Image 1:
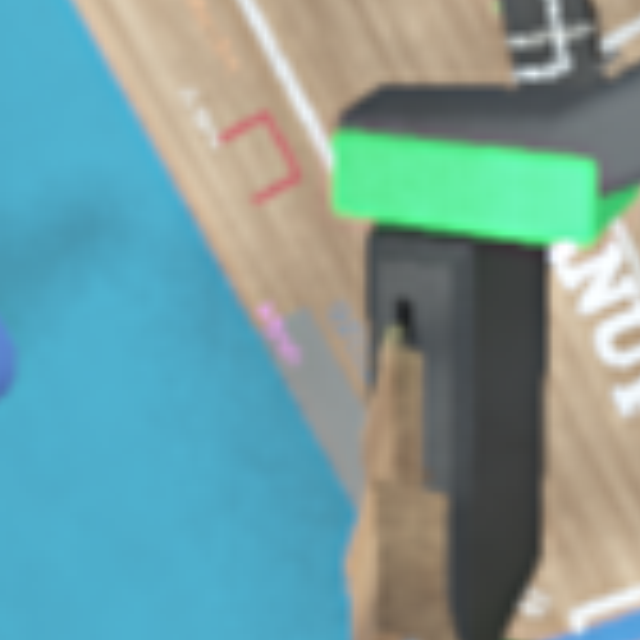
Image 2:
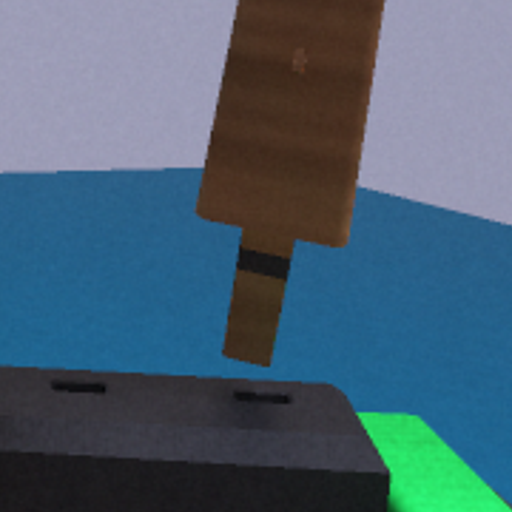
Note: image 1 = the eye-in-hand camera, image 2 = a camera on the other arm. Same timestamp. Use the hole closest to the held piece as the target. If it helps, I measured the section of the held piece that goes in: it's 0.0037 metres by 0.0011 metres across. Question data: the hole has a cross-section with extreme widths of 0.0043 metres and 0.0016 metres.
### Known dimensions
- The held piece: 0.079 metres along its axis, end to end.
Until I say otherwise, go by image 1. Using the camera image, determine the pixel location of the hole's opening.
(403, 319)
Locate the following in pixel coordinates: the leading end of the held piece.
(389, 342)
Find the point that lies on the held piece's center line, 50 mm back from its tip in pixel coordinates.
(397, 591)
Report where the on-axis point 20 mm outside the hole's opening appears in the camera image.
(344, 402)
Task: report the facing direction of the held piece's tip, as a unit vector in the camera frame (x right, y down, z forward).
[0.00, -0.55, 0.83]
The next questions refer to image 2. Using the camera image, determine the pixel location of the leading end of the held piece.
(246, 357)
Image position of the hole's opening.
(262, 396)
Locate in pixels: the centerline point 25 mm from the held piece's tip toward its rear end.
(296, 79)
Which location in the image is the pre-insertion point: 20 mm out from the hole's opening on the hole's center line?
(283, 150)
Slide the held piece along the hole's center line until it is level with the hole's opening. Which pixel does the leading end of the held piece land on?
(243, 391)
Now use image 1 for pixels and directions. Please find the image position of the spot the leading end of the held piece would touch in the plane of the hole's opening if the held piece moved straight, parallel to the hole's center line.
(397, 331)
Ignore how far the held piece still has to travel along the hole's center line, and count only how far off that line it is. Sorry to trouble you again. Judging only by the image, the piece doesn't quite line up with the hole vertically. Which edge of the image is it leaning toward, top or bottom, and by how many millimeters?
Bottom, 1.4 mm
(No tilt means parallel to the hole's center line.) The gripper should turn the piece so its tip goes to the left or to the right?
So the tip goes to the right.
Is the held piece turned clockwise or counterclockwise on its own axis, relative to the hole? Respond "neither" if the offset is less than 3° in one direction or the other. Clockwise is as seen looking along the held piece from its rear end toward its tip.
Clockwise
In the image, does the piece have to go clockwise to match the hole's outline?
No.
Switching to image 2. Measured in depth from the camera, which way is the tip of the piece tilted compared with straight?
Away from the camera
